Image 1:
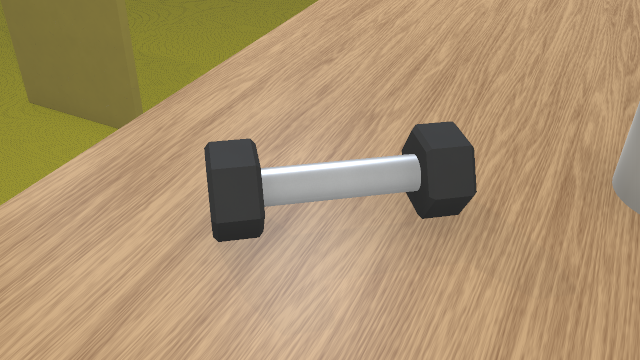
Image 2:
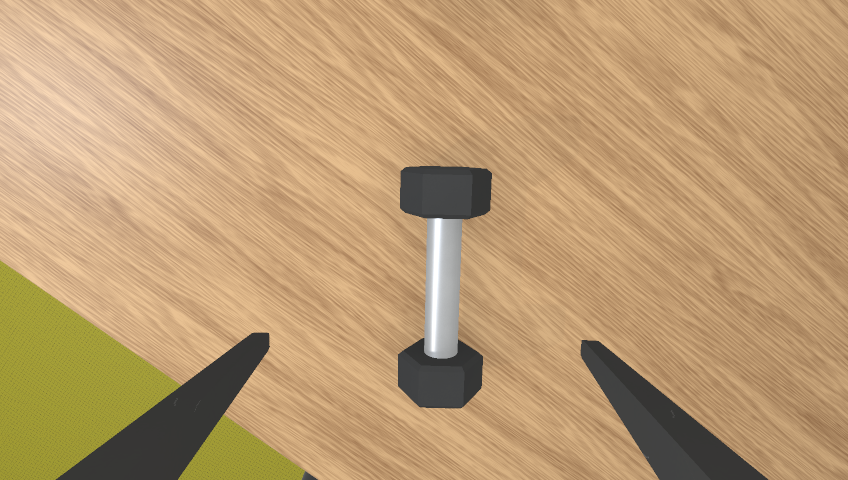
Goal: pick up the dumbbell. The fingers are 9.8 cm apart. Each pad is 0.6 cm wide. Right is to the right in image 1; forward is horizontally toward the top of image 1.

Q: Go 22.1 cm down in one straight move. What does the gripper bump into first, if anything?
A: The table
